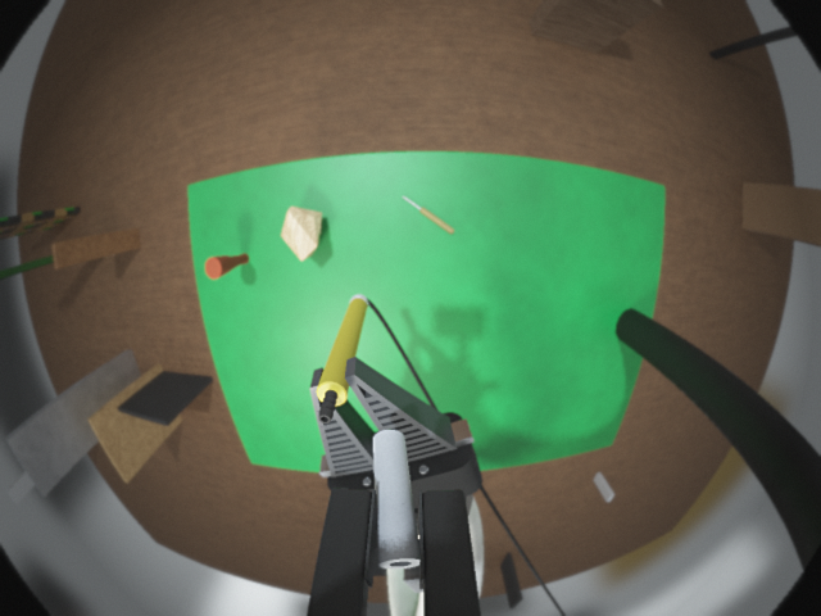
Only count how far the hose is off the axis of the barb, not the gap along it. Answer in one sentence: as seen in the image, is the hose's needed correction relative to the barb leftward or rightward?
Its needed correction is leftward.

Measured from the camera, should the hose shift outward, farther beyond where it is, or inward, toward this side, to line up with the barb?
Inward

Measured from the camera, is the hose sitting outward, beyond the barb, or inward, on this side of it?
Outward

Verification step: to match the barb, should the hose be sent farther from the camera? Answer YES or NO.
NO

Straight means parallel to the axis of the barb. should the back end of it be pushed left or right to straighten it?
left

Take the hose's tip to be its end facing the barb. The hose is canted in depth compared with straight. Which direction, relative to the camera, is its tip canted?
Toward the camera

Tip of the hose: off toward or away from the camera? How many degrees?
Toward, 3°
